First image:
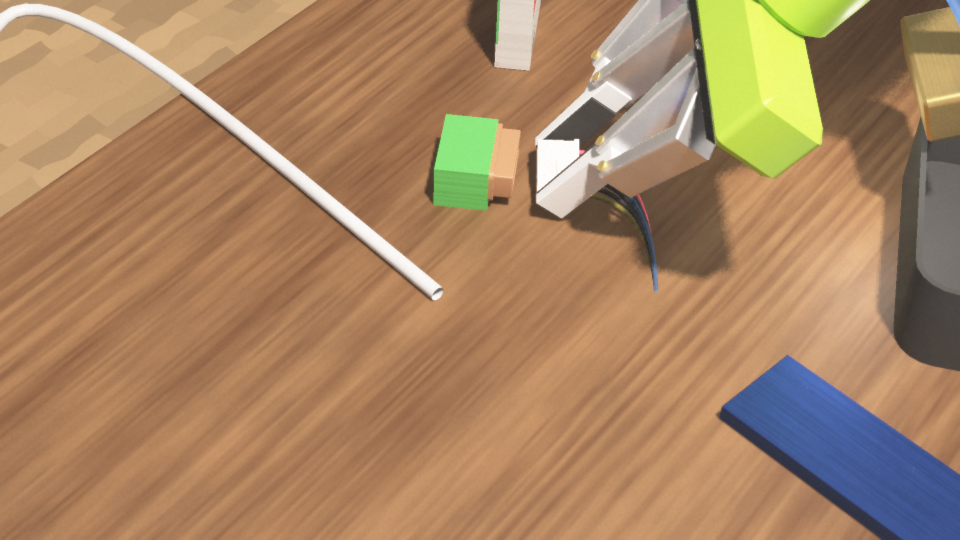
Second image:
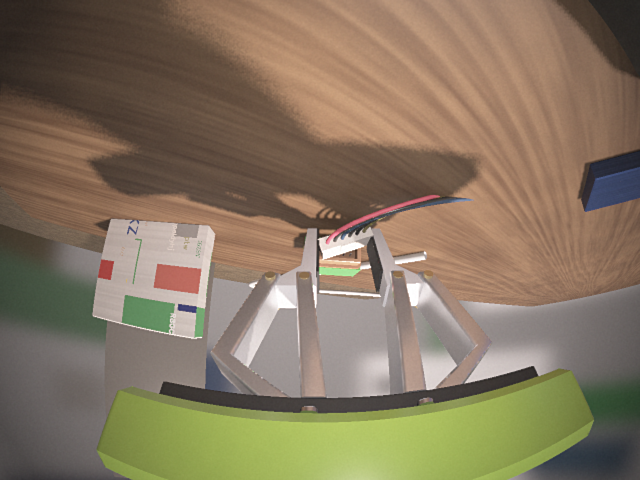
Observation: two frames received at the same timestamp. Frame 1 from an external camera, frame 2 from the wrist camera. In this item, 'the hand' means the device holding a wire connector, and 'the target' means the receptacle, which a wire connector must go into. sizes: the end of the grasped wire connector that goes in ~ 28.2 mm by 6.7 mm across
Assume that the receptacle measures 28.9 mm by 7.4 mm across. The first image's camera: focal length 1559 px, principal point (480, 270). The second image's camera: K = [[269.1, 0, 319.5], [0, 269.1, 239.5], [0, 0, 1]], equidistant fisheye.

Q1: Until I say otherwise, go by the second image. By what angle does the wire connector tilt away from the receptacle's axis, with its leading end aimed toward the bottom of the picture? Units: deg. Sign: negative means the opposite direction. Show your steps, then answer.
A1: Leading end at (343, 247)
10 mm back along its center line: (344, 242)
If it were straight, that would be at (346, 242)
The difference has a component of 0.4 px toward the top of the picture
At about 1.69 px/mm, that's 0.4 / 1.69 = 0.2 mm
Its tail end leans asin(0.2 / 10) = 1° that way, so its leading end points toward the bottom of the picture
Final answer: 1

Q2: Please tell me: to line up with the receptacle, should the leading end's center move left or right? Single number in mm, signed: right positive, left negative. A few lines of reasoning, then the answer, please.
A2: Leading end at (343, 247), receptacle at (335, 251)
Gap along the axis ≈ 9.5 mm
Pushed straight in, it lands at (340, 251)
Its miss has a component of 5.0 px right
Scale that way ≈ 1.56 px/mm
Offset = 5.0 / 1.56 = 3.2 mm
Final answer: -3.2

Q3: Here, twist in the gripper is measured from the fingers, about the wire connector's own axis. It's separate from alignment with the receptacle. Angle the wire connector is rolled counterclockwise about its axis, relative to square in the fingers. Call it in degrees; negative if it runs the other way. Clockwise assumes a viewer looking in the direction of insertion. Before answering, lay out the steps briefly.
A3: Across its leading end, its midline runs from (320, 254) to (364, 240)
Square in the fingers, that would run from (319, 247) to (366, 247)
So it's rolled about 18° counterclockwise
Final answer: 18

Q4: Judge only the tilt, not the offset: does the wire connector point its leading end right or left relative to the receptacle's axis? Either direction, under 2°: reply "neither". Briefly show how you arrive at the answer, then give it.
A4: Leading end at (343, 247)
10 mm back along its center line: (344, 242)
If it were straight, that would be at (346, 242)
The difference has a component of 1.9 px left
At about 1.73 px/mm, that's 1.9 / 1.73 = 1.1 mm
Its tail end leans asin(1.1 / 10) = 6° that way, so its leading end points right
Final answer: right

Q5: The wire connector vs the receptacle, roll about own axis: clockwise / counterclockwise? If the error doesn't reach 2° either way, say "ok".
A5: counterclockwise

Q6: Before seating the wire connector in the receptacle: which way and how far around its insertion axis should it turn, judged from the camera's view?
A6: clockwise 21°
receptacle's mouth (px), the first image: (516, 163)
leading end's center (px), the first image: (536, 171)
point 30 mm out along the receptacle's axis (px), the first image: (584, 170)
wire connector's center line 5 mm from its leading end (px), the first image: (548, 171)
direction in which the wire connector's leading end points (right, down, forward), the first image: [-1.00, -0.04, -0.03]
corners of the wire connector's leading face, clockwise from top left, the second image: (319, 249), (362, 235), (366, 245), (322, 259)
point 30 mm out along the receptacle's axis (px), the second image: (344, 236)
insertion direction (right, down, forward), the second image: [-0.11, 0.31, 0.95]
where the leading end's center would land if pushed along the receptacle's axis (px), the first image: (515, 169)

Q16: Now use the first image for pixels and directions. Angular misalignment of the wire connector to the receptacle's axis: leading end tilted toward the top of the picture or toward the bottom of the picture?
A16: down

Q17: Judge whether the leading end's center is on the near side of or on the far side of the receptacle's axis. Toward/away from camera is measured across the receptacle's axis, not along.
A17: near side
